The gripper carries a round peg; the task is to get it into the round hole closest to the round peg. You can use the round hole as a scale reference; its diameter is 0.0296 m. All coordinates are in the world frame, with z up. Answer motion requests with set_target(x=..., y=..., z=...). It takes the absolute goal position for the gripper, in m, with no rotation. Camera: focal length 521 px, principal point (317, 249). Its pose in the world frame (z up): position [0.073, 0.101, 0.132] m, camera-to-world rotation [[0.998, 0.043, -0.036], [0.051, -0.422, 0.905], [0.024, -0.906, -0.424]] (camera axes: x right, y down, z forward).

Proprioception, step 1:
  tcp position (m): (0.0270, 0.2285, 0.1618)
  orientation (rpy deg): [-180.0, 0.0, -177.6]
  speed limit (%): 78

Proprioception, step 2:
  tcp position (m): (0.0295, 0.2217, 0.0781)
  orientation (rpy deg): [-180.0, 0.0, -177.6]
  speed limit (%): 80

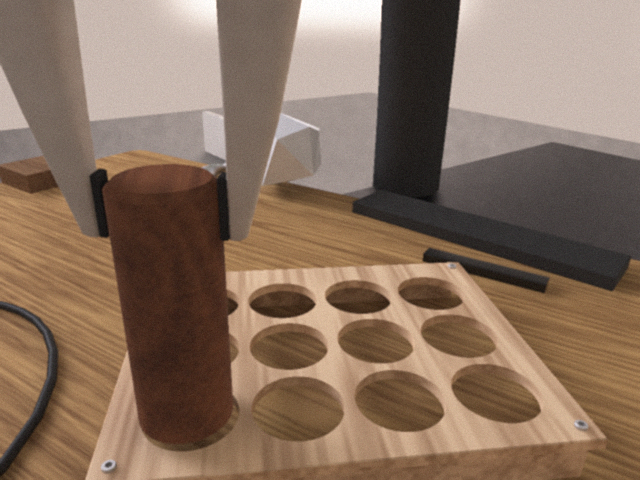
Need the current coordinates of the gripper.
(0.0295, 0.2217, 0.0781)
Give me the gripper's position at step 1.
(0.0270, 0.2285, 0.1618)
